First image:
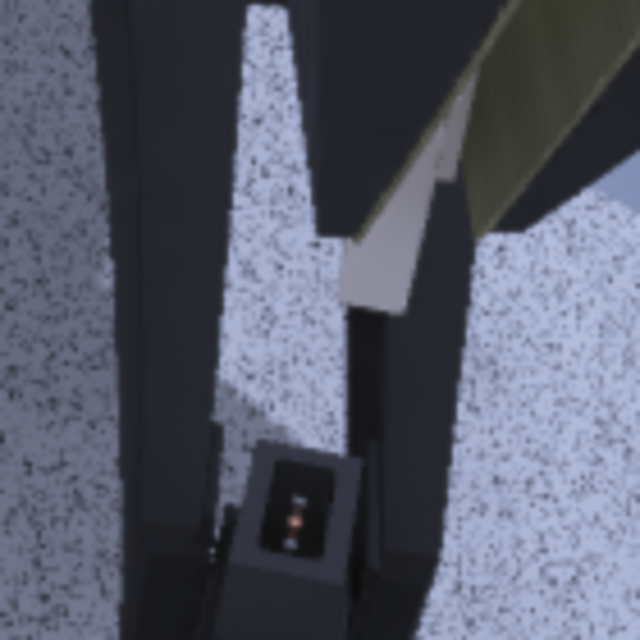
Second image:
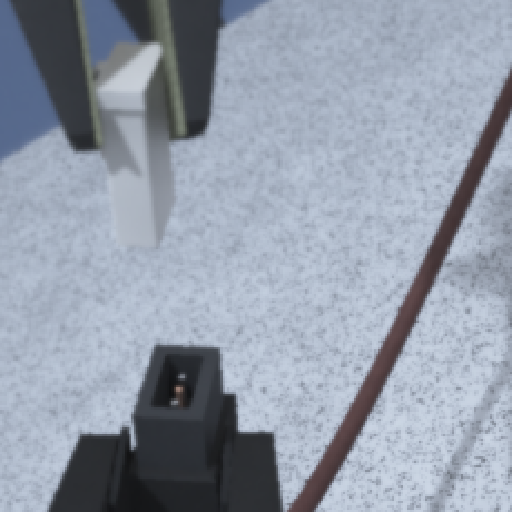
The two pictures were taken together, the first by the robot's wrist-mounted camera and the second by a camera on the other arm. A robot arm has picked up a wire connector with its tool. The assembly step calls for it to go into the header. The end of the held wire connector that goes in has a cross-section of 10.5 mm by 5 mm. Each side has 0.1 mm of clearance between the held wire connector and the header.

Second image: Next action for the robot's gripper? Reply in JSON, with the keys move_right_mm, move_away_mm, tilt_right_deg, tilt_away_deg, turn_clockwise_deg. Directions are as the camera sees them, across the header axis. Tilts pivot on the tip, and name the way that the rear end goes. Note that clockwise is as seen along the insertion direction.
{"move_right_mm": 1.7, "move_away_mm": -0.1, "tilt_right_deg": 0, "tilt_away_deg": 0, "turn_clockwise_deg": 0}
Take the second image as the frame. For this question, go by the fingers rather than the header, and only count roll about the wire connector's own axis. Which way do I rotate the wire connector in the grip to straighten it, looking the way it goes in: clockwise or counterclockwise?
counterclockwise
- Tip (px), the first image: [375, 266]
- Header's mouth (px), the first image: [298, 508]
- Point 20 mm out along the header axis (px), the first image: [342, 312]
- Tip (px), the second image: [147, 223]
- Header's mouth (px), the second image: [177, 380]
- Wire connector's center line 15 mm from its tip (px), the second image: [133, 107]
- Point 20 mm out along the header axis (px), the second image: [164, 253]
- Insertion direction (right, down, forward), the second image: [0.00, 0.80, 0.60]
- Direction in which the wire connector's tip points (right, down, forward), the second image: [0.00, 0.80, 0.61]
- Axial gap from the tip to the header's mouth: 24.3 mm
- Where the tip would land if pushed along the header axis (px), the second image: [164, 381]
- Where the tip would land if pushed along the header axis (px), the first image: [319, 509]
